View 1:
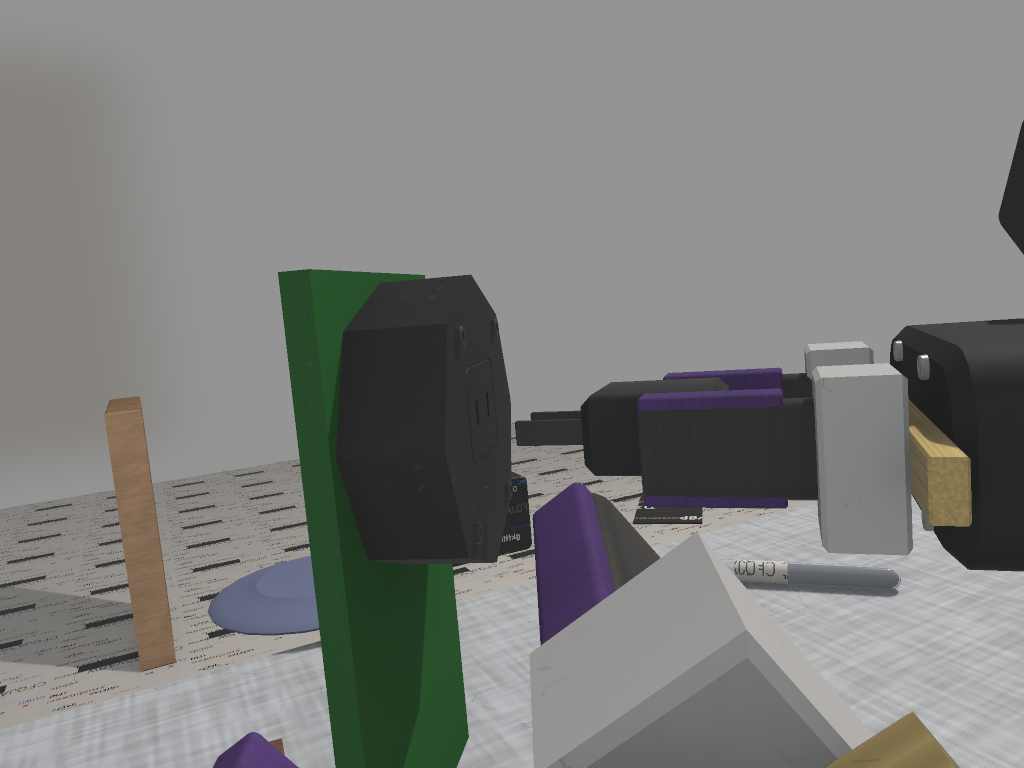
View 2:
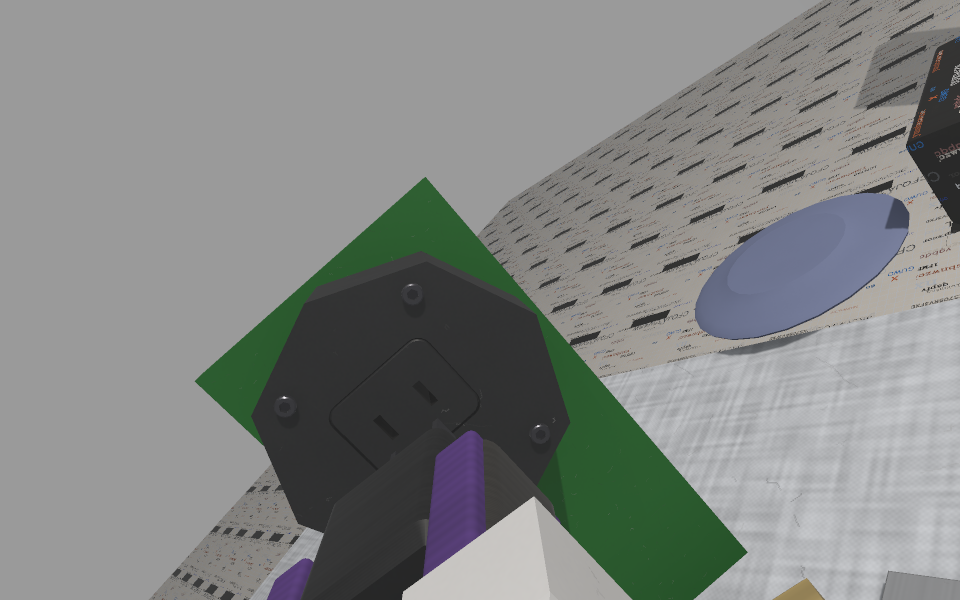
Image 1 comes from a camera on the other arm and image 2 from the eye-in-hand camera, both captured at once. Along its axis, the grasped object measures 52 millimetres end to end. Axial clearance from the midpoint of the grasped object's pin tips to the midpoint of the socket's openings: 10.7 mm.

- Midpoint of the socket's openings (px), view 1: [482, 408]
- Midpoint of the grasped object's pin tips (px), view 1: [524, 428]
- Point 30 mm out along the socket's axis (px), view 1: [595, 402]
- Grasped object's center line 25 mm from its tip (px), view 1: [617, 426]
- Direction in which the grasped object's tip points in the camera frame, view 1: [-0.94, 0.05, 0.34]
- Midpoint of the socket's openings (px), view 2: [405, 410]
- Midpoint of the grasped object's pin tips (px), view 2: [423, 445]
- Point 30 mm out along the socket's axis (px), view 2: [409, 463]
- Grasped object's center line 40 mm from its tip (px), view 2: [405, 565]
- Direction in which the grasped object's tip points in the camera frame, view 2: [-0.01, -0.28, 0.96]
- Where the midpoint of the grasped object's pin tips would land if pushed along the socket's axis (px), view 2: [421, 427]
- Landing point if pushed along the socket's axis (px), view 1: [484, 430]
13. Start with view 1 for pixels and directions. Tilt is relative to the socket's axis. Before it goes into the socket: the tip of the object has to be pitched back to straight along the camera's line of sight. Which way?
Toward the lens
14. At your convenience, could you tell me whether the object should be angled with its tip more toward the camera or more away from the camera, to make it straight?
Toward
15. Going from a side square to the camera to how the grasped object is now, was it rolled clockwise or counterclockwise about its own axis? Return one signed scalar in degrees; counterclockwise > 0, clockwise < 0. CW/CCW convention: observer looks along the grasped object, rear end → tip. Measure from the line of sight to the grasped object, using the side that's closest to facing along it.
+11
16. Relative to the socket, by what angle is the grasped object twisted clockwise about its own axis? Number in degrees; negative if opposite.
0
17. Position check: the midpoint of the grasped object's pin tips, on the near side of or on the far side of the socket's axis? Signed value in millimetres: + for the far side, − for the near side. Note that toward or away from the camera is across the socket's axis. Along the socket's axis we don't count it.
+0.8
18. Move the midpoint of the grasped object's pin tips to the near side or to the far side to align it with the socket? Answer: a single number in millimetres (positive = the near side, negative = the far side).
+0.8
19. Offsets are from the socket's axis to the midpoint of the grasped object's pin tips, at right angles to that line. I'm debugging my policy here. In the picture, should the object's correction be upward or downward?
Upward
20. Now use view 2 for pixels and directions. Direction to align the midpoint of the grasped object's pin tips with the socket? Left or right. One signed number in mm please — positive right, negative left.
-3.4
